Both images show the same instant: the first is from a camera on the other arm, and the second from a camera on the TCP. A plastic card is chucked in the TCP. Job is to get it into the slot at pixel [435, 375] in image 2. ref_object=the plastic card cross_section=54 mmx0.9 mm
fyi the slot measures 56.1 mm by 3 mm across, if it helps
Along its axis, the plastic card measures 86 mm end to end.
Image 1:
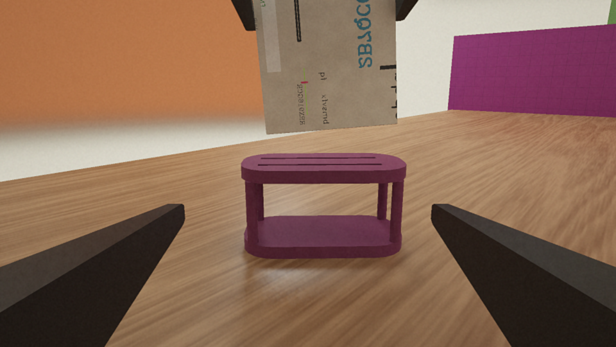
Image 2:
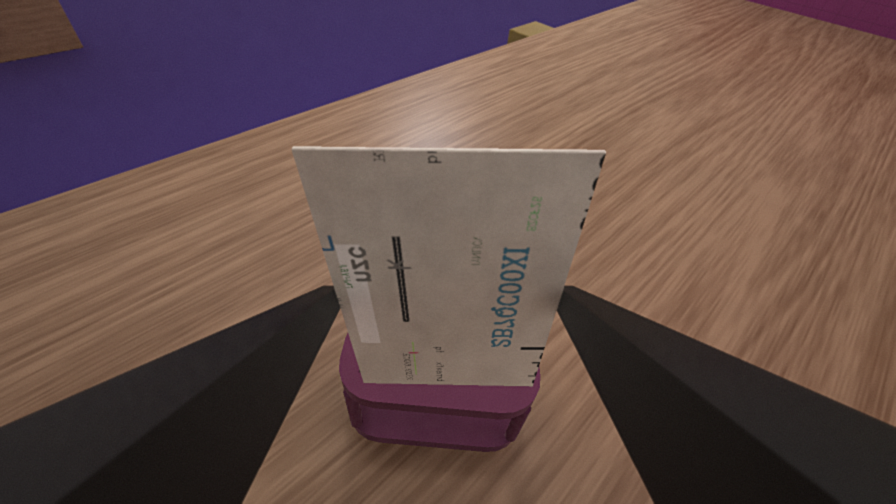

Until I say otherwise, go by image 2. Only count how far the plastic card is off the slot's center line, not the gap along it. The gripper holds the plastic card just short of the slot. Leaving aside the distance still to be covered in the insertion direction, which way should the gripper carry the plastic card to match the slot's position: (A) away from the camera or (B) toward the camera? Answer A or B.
A
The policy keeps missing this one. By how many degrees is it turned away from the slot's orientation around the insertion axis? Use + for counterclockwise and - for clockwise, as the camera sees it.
2°
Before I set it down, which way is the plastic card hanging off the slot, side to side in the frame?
Right
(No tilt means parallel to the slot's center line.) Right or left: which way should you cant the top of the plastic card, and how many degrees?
Right, 4 degrees
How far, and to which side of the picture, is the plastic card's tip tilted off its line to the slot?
4° to the right
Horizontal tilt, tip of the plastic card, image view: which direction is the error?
Right
